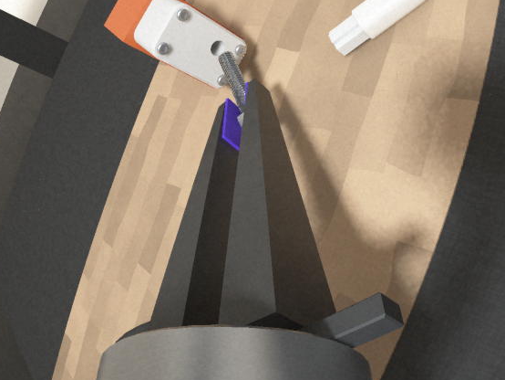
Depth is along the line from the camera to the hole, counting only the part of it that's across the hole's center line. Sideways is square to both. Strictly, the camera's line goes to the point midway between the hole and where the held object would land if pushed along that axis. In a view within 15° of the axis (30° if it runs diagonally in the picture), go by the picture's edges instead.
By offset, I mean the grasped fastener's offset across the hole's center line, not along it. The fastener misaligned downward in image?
Yes

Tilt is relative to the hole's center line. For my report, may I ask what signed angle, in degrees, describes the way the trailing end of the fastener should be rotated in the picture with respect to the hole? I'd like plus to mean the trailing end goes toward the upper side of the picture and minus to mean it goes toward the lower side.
+28°
